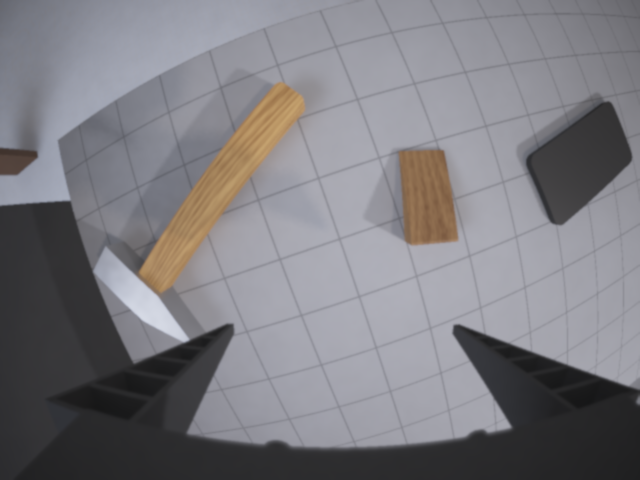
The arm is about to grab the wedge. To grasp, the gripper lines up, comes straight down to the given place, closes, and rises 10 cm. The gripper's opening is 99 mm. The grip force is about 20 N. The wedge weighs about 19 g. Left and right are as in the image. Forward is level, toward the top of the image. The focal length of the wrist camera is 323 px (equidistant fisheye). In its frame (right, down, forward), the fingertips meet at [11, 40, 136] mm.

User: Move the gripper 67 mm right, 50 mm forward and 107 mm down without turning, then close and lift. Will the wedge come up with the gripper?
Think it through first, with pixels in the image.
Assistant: Open fingertips: [361, 206] and [483, 210]
Their height above the table: 8 mm
Way in: clear.
The fingers overlap it by 8 mm from their tips.
Width at the pads: 37 mm
Once gripped, the pads press on it about 5° from head-on.
Weight: about 19 g
Center of mass: [428, 206], 1 mm horizontally from the middle of where it's gripped
The pads can hold that.
Answer: Yes.
